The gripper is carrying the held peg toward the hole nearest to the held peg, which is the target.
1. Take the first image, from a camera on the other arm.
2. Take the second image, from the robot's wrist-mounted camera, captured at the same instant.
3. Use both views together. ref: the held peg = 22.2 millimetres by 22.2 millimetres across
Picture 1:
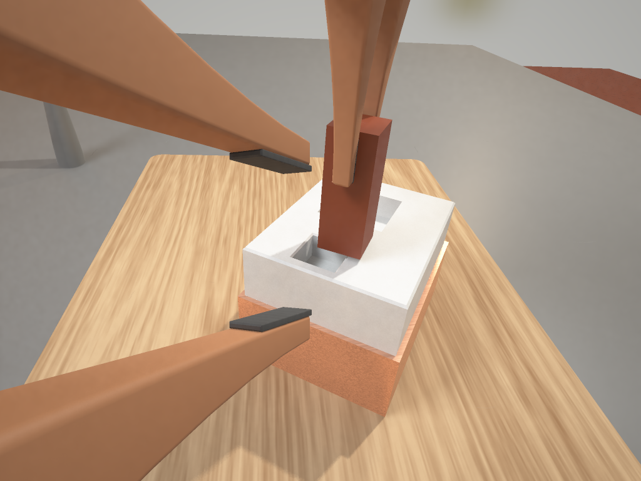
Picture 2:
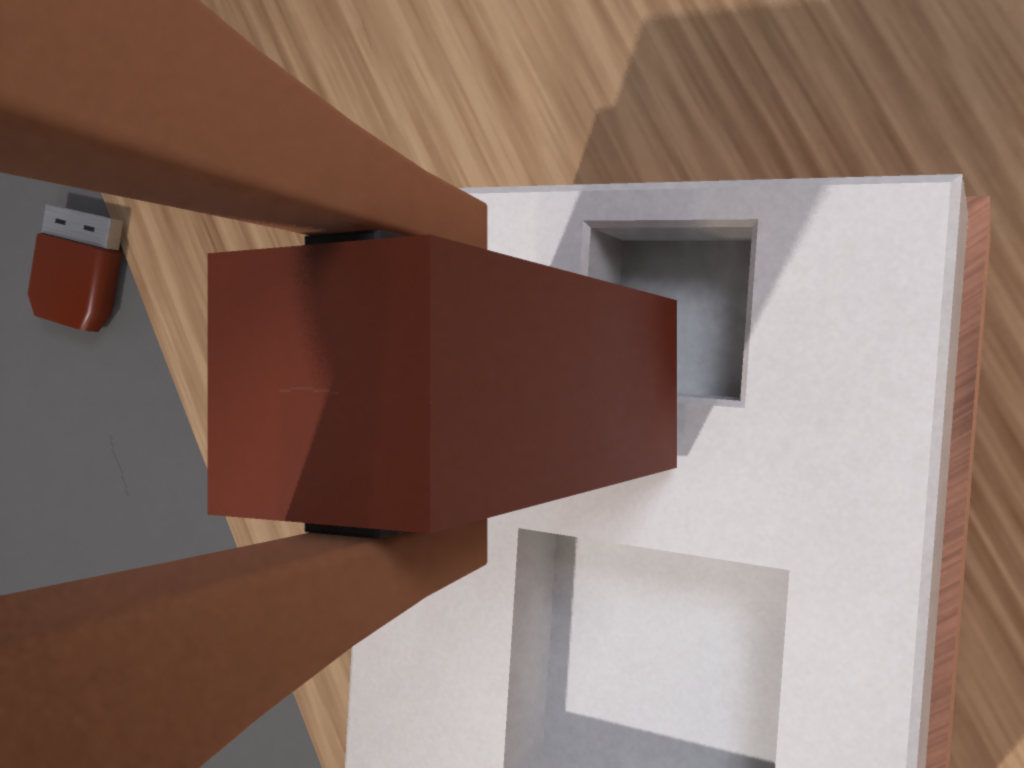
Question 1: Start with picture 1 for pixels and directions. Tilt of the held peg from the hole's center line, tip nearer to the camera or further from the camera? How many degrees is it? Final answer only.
0°

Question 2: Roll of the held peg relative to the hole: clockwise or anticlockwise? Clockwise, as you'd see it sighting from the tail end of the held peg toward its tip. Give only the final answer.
anticlockwise

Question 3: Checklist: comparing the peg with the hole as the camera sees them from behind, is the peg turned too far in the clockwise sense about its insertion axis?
No

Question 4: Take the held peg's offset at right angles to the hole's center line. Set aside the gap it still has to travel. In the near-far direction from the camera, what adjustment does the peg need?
Move it nearer the camera.

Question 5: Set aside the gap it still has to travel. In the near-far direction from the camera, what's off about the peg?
It's too far from the camera.

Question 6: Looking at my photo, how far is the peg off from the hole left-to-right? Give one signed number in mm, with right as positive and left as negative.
+11 mm

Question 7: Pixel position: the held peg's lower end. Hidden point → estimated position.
(345, 241)

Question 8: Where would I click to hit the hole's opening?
(323, 251)

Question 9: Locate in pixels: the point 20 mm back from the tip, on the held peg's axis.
(349, 207)

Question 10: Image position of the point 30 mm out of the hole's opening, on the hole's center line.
(328, 198)

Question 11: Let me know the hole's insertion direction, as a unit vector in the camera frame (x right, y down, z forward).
[-0.07, 0.82, 0.57]

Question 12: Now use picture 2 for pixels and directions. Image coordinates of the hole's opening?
(660, 310)

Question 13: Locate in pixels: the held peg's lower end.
(598, 384)

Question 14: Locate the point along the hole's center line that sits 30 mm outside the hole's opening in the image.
(573, 291)

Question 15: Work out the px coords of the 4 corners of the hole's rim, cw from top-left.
(588, 226), (750, 225), (738, 400), (577, 388)

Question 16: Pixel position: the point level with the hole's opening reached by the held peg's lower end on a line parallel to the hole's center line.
(604, 384)

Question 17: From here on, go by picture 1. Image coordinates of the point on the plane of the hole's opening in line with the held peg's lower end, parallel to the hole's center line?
(345, 245)
